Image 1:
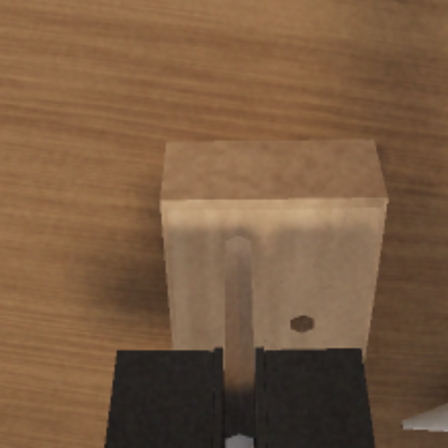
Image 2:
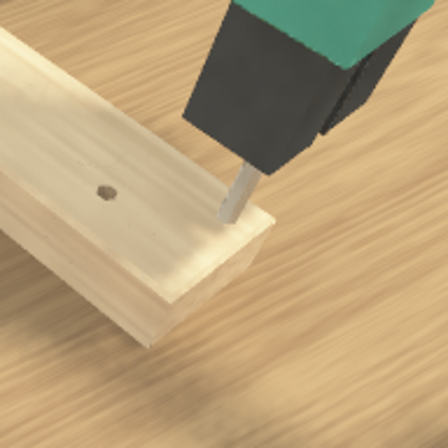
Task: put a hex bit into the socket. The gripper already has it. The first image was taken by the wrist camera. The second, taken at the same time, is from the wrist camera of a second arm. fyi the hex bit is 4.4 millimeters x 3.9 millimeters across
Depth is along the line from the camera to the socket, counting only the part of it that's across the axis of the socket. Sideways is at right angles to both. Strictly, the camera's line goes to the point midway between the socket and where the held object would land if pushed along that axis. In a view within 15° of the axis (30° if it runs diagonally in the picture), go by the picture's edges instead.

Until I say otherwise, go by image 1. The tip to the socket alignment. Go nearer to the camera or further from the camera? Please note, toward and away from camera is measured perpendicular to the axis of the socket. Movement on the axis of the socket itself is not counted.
further
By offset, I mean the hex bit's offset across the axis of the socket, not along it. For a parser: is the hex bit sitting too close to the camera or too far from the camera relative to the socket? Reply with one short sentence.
It is too close to the camera.
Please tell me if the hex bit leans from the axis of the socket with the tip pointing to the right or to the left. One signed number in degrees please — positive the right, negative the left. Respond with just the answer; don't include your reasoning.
0
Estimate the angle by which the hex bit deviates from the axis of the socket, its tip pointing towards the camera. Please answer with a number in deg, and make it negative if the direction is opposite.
0
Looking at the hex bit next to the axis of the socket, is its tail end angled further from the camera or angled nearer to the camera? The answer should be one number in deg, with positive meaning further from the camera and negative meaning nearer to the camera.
0
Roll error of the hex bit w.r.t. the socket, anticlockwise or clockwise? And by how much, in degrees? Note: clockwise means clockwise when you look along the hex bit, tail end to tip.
0°
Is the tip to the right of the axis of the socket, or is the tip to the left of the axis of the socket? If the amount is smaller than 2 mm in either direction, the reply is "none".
left
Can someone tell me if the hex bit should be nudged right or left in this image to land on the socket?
It should be nudged right.
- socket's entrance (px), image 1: (302, 324)
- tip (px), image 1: (238, 245)
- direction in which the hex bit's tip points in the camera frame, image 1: [0.01, -0.56, 0.83]
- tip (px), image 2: (226, 217)
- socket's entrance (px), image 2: (107, 192)
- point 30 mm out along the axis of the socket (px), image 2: (148, 83)
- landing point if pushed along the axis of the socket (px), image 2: (221, 227)
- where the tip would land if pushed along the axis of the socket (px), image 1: (238, 232)
